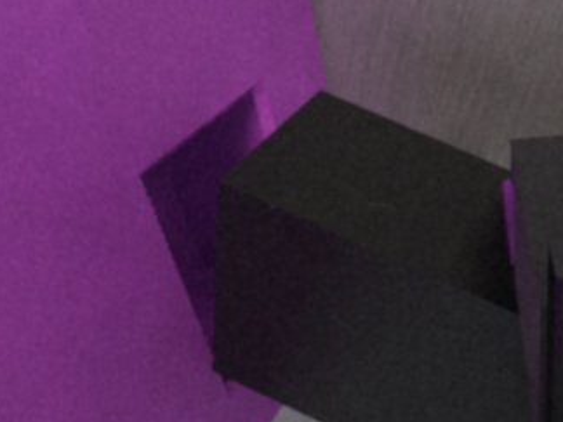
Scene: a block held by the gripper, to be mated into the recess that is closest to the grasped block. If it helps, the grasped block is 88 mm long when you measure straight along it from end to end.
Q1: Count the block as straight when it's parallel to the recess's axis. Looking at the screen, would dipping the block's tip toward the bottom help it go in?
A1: Yes
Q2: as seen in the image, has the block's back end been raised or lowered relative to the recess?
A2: it's been lowered.
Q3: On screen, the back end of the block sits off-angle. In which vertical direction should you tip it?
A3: Up
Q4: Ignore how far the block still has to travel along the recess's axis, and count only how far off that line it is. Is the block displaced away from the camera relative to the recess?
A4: No
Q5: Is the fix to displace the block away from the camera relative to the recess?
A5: Yes
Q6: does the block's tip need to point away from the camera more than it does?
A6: yes
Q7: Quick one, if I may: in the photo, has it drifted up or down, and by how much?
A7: Up, 1.9 mm
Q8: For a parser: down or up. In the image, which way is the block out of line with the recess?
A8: up
